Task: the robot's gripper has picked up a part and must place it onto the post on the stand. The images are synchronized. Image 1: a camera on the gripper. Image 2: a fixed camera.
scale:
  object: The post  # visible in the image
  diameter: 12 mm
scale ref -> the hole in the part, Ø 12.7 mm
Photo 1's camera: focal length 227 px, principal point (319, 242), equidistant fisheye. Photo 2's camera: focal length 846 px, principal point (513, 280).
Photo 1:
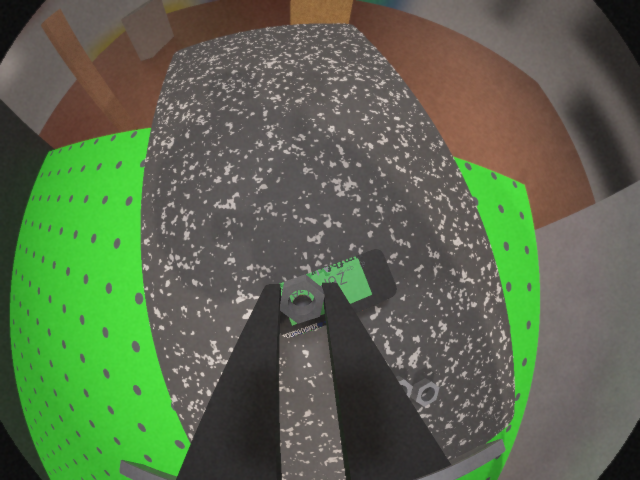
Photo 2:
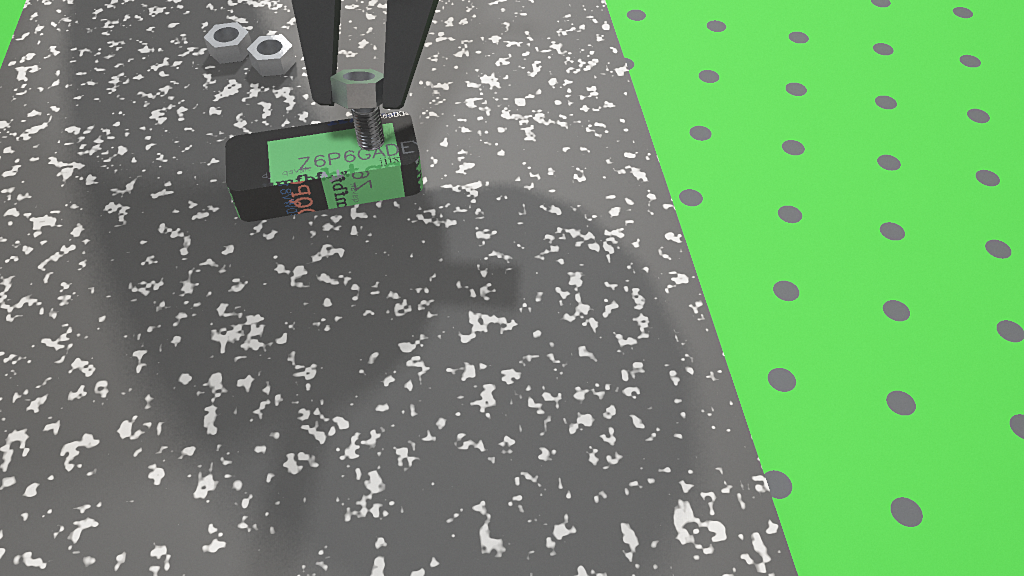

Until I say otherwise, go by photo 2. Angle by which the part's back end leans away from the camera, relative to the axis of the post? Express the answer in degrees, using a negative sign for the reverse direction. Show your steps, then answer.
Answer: Leading end at (360, 101)
10 mm back along its center line: (359, 76)
If it were straight, that would be at (356, 81)
The difference has a component of 5.7 px away from the camera
At about 1.61 px/mm, that's 5.7 / 1.61 = 3.5 mm
Its back end leans asin(3.5 / 10) = 20° that way, so its leading end points toward the camera
Answer: 20
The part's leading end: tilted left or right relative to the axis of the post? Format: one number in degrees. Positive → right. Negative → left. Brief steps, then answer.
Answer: Leading end at (360, 101)
10 mm back along its center line: (359, 76)
If it were straight, that would be at (356, 81)
The difference has a component of 3.1 px right
At about 2.56 px/mm, that's 3.1 / 2.56 = 1.2 mm
Its back end leans asin(1.2 / 10) = 7° that way, so its leading end points left
Answer: -7
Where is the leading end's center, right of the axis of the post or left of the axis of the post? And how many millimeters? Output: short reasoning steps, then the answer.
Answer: Leading end at (360, 101), post at (364, 104)
Gap along the axis ≈ 6.3 mm
Pushed straight on, it lands at (362, 113)
Its miss has a component of 3.5 px left
Scale that way ≈ 2.46 px/mm
Offset = 3.5 / 2.46 = 1.4 mm
Answer: Left, 1.4 mm
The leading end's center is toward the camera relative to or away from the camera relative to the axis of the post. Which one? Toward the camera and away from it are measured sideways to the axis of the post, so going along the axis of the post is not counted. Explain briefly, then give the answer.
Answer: Leading end at (360, 101), post at (364, 104)
Gap along the axis ≈ 6.3 mm
Pushed straight on, it lands at (362, 113)
Its miss has a component of 8.5 px toward the camera
Scale that way ≈ 1.6 px/mm
Offset = 8.5 / 1.6 = 5.3 mm
Answer: Toward
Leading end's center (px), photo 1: (301, 294)
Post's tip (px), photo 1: (302, 305)
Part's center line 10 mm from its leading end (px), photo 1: (301, 302)
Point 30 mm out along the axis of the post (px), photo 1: (302, 307)
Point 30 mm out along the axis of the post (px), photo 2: (353, 43)
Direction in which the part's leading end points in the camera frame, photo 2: [-0.04, 0.86, 0.50]
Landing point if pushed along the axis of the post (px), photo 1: (301, 295)
